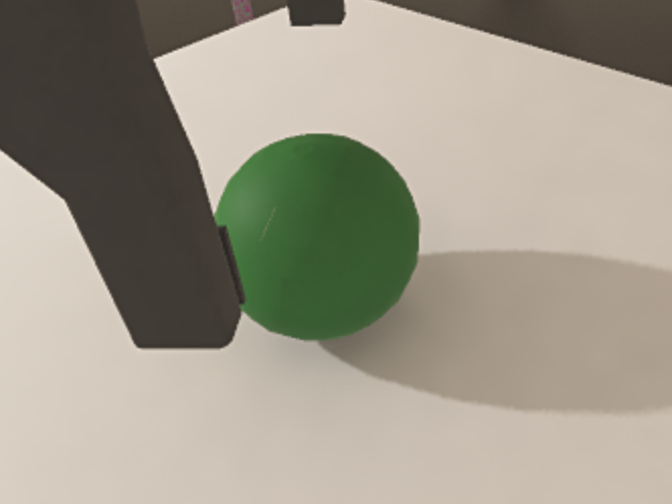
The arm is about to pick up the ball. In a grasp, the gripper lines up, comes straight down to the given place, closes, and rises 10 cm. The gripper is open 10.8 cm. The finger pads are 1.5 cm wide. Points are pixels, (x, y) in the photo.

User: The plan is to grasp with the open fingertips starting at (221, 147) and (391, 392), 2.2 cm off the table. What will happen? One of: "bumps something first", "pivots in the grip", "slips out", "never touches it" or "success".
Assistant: success
